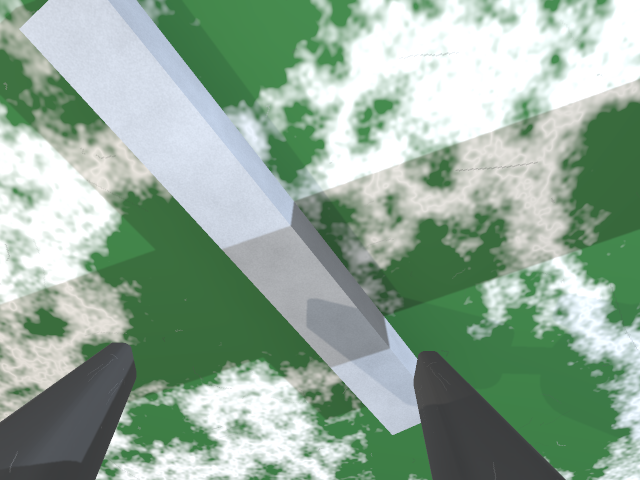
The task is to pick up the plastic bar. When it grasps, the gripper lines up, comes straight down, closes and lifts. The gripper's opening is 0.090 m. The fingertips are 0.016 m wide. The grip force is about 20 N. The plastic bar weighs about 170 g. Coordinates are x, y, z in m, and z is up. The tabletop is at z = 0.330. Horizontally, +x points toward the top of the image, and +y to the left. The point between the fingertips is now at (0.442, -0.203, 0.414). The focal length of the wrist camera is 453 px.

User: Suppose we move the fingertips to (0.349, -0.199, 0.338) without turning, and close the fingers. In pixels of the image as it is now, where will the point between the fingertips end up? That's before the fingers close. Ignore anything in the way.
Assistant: (287, 386)

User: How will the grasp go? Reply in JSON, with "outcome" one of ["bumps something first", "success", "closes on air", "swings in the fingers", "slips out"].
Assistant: {"outcome": "bumps something first"}

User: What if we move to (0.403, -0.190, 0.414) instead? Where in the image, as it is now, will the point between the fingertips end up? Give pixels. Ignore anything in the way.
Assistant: (245, 443)

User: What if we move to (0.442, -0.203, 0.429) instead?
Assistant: (271, 400)

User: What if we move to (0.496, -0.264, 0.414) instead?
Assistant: (498, 210)
